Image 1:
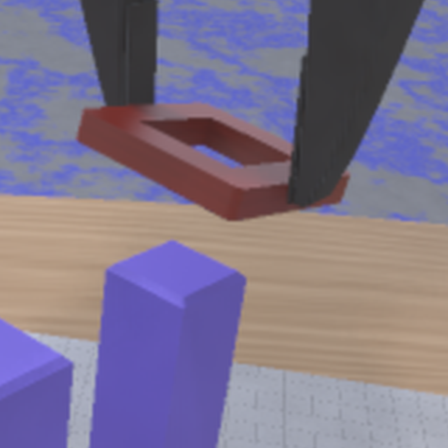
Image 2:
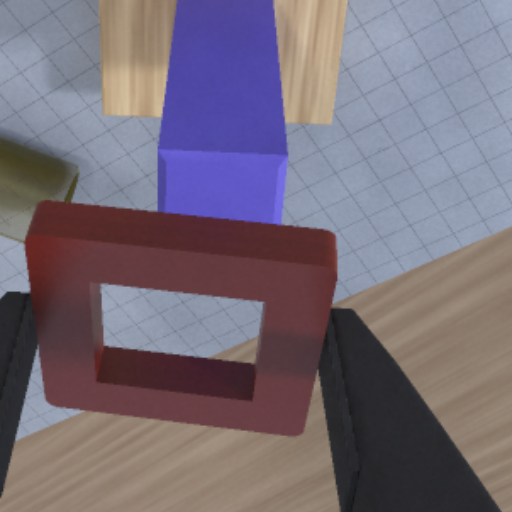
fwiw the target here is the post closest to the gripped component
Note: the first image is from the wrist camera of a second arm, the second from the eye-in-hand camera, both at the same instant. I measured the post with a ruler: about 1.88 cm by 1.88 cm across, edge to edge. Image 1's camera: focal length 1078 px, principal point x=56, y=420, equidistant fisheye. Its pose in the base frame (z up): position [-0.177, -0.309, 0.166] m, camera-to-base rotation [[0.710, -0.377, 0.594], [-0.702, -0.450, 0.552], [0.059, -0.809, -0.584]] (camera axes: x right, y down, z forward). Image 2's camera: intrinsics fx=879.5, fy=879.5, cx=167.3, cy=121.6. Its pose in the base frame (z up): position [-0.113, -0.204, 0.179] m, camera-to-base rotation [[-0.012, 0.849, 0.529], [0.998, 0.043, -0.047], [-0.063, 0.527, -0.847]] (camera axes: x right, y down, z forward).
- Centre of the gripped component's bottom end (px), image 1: x=211, y=170
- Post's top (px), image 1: x=177, y=267
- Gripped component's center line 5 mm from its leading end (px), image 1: x=219, y=144
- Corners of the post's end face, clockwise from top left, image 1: x=116, y=263, x=172, y=239, x=238, y=271, x=183, y=297
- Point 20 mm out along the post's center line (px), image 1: x=190, y=167
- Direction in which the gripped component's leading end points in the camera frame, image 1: [-0.21, 0.83, 0.52]
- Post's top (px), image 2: x=219, y=209
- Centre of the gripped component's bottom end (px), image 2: x=180, y=307
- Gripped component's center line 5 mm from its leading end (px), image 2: x=176, y=339
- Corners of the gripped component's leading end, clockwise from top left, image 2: x=35, y=196, x=338, y=228, x=302, y=400, x=55, y=369
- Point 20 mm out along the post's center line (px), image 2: x=217, y=304
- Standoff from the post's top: 21.1 mm
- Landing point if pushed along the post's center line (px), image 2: x=187, y=207
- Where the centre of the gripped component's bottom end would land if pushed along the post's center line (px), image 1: x=197, y=277
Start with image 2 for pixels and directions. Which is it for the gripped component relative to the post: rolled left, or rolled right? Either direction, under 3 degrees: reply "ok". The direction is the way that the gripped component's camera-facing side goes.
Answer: ok
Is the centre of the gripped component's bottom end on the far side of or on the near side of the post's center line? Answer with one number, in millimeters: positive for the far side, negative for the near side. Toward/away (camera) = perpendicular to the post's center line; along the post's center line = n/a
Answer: -0.1
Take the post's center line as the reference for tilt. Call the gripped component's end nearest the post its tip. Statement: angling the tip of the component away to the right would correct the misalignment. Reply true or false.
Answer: false
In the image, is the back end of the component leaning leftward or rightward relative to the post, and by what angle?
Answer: Leftward, 4°
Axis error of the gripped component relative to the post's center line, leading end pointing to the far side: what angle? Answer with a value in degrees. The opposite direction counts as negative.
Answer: -9
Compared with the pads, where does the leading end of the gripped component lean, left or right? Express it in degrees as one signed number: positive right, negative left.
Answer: 5
